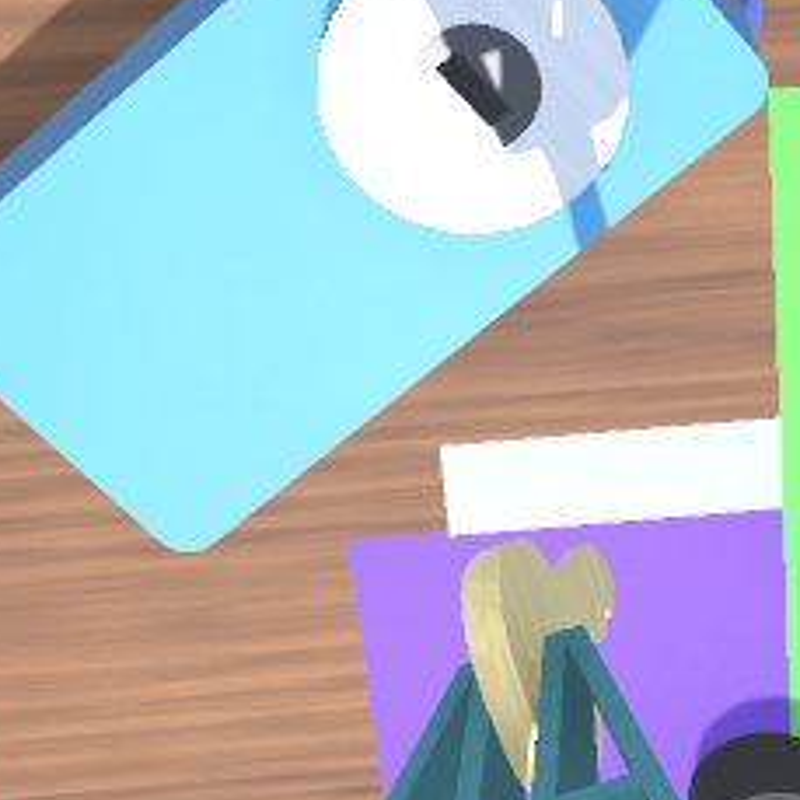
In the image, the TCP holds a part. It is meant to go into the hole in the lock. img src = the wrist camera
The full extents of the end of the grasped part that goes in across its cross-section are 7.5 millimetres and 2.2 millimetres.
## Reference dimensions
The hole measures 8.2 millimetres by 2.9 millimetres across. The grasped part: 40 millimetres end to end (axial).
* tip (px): (598, 575)
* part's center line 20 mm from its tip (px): (558, 633)
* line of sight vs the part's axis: 18°
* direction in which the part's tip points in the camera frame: [0.18, -0.15, 0.97]
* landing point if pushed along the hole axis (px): (586, 431)
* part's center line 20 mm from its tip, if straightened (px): (609, 699)
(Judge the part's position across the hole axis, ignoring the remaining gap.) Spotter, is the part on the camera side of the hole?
No
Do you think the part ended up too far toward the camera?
No
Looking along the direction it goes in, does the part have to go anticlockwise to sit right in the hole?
Yes
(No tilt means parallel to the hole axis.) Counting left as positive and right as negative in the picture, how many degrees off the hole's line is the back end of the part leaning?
12°
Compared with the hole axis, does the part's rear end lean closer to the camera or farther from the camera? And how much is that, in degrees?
18° closer
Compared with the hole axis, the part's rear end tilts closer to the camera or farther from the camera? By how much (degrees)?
18° closer
